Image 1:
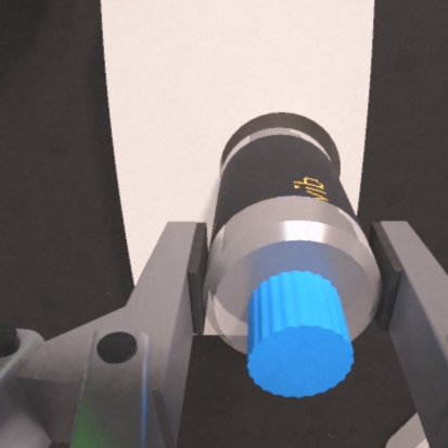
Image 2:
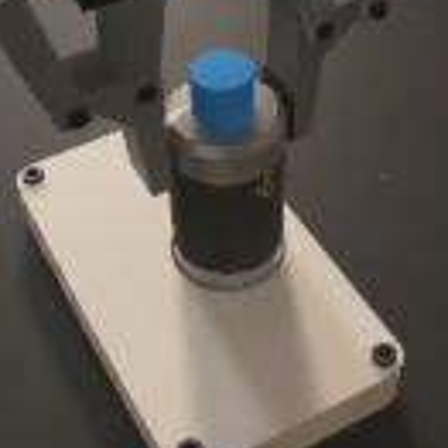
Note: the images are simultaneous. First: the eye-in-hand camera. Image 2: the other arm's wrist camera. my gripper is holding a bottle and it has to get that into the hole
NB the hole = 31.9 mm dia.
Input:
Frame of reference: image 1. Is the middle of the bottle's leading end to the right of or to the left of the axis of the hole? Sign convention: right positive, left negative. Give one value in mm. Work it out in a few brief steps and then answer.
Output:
Leading end at (277, 179), hole at (280, 171)
Gap along the axis ≈ 0.9 mm
Pushed straight in, it lands at (277, 178)
Its miss has a component of 4.2 px left
Scale that way ≈ 3.83 px/mm
Offset = 4.2 / 3.83 = 1.1 mm
=> -1.1
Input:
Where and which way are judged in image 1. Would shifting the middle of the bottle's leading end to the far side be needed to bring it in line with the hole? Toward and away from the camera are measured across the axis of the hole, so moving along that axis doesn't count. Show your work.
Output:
Image 1: leading end at (277, 179), hole at (280, 171)
Image 2: leading end at (228, 249), hole at (228, 245)
Let g be the gap along the axis, d the offset away from image 1's camera, and s the offset to the right in image 1
s ≈ -1.1 mm
In image 1 it looks 1.9 mm out along the axis: 0.37 g + 0.93 d + 0.01 s = 1.9
In image 2 it looks -1.0 mm out along the axis: 0.63 g - 0.62 d + 0.46 s = -1.0
Solving: g = 0.9 mm, d = 1.7 mm
=> No
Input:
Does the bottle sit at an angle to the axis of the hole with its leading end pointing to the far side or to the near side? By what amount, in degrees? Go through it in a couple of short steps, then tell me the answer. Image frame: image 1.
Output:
If it were straight, the bottle would be seen about 23° from end-on
It's seen about 23° from end-on
Its back end leans 23 - 23 = 0°
=> 0 degrees
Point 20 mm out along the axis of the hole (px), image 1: (286, 205)
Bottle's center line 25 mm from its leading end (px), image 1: (283, 226)
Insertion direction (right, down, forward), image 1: [0.00, -0.47, 0.88]
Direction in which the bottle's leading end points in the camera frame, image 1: [0.00, -0.47, 0.88]
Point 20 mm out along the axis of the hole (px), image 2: (226, 196)
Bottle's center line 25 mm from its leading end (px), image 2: (226, 187)
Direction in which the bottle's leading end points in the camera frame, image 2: [0.02, 0.69, 0.72]
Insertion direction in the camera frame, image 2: [0.02, 0.69, 0.72]
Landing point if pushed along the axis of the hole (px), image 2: (228, 251)
